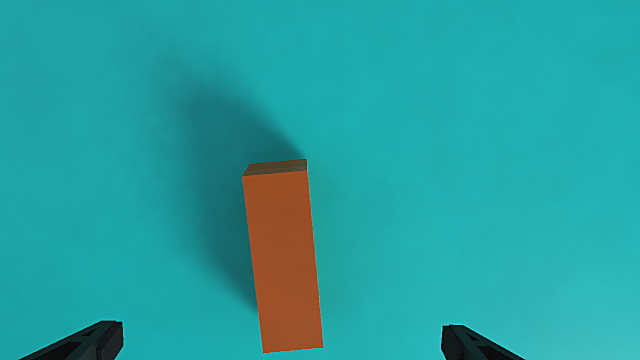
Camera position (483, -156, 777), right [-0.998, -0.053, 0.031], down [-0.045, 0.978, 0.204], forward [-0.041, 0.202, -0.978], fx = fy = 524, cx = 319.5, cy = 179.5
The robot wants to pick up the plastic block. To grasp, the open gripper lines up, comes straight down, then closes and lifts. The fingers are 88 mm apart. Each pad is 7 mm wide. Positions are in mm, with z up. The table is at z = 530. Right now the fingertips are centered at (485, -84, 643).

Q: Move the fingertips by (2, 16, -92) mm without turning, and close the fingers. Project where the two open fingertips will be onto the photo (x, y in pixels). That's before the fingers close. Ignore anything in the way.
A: (188, 266) and (382, 269)

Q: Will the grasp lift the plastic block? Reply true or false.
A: true

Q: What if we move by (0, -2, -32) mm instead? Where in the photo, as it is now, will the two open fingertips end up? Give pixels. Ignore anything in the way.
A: (155, 278) and (417, 282)
